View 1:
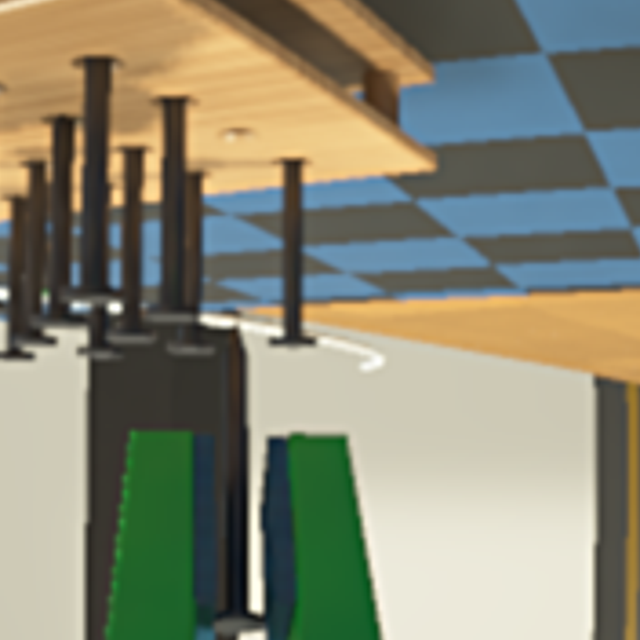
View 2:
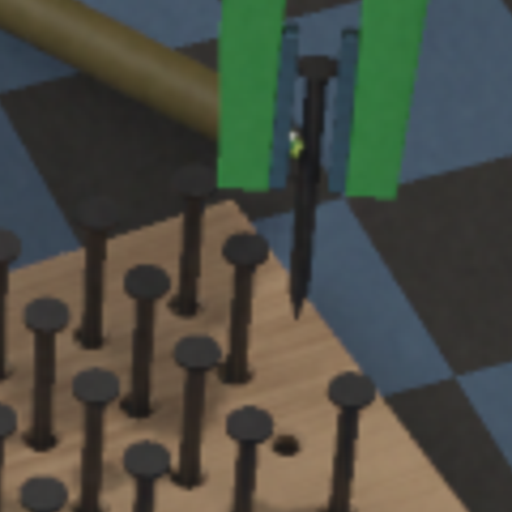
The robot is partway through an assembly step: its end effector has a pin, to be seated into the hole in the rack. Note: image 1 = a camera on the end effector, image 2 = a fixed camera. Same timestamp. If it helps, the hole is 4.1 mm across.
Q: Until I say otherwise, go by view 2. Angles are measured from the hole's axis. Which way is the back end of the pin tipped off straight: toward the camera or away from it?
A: The back end is tipped away from the camera.
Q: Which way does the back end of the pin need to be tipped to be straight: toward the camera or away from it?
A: The back end needs to be tipped toward the camera.
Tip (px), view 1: [236, 322]
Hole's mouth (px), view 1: [238, 134]
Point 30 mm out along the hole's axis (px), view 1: [237, 392]
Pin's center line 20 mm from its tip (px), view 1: [237, 488]
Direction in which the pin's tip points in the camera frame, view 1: [0.01, -0.90, 0.43]
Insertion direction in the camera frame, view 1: [0.01, -1.00, 0.08]
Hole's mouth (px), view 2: [286, 442]
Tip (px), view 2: [296, 319]
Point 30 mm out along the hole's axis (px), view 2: [301, 279]
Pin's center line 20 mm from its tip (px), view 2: [308, 175]
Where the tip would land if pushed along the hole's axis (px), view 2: [285, 438]
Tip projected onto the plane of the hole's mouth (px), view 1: [237, 132]
